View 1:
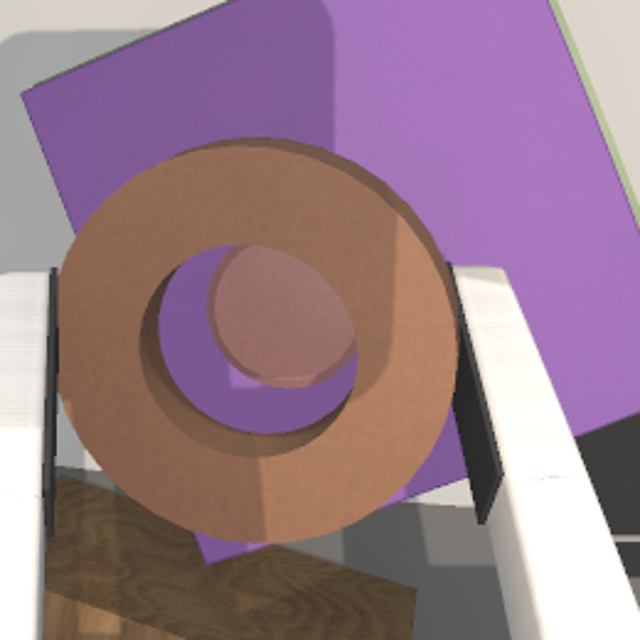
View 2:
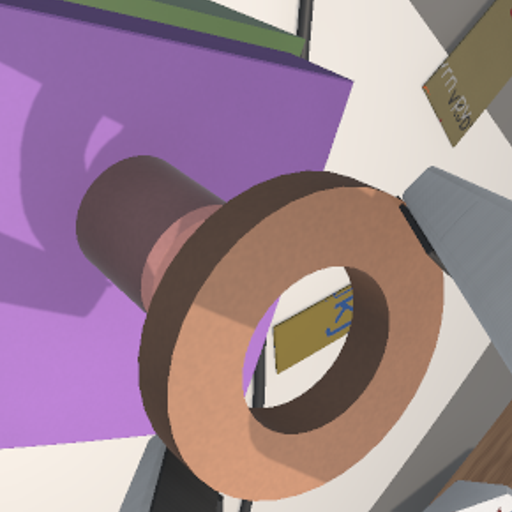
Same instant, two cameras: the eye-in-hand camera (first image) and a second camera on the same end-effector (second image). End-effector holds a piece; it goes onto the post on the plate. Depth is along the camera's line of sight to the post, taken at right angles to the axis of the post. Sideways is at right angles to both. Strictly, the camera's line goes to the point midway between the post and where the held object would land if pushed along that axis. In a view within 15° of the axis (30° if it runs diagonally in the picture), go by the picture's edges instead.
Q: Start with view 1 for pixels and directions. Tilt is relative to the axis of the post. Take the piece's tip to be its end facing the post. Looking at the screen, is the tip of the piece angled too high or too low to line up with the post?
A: Too high

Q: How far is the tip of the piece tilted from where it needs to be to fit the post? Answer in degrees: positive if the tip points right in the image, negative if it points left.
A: +3°

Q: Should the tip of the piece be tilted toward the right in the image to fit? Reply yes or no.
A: no

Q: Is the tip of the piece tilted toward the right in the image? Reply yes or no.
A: yes
